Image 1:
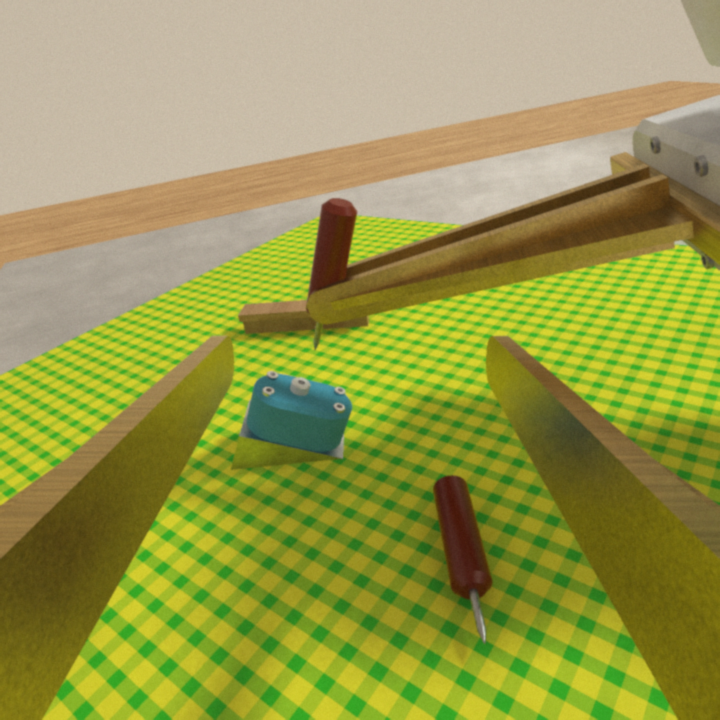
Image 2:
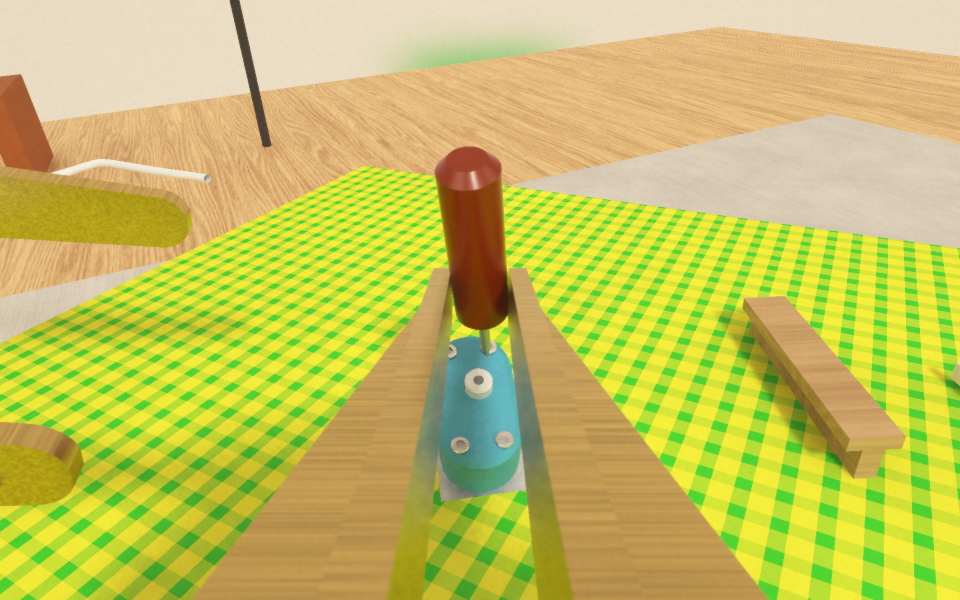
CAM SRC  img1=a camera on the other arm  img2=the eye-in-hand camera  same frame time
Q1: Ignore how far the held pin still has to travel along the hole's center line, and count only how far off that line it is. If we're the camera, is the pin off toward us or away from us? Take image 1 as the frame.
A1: away from us
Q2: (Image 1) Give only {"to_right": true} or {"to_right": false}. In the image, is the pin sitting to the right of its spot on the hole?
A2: {"to_right": true}
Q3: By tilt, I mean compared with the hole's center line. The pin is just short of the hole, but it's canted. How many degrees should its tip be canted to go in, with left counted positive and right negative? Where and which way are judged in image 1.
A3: +5°
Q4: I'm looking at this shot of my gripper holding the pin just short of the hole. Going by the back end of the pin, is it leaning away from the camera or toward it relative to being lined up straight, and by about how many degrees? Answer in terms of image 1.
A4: Toward the camera, 4°
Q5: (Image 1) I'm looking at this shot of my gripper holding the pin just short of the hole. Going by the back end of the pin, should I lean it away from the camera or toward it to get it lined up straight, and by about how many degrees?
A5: Away from the camera, 4°
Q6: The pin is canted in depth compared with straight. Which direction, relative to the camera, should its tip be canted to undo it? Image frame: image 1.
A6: Toward the camera
